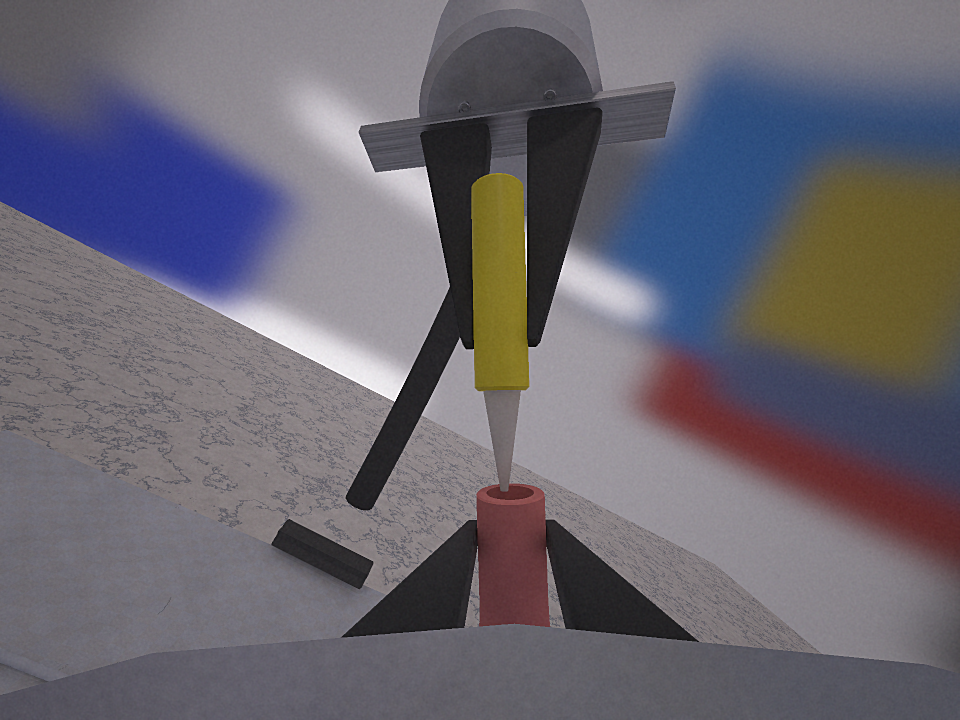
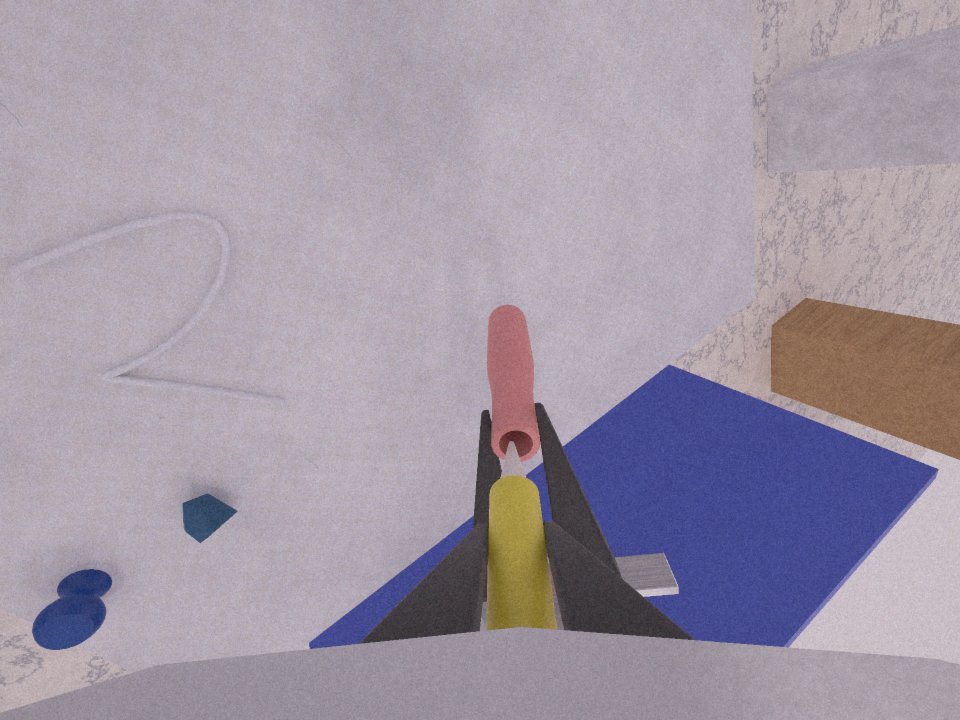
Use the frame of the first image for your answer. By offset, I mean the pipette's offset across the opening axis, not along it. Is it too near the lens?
No
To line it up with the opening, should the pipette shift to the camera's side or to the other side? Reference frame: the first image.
the camera's side
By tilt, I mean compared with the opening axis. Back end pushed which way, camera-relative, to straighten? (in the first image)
Toward the camera.
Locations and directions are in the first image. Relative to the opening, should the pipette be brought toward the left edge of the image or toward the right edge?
It should be brought toward the right edge.
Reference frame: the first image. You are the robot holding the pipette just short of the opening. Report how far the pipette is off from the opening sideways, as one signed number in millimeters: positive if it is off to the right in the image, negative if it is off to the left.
-1.6 mm
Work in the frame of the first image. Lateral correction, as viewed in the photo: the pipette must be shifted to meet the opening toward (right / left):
Right
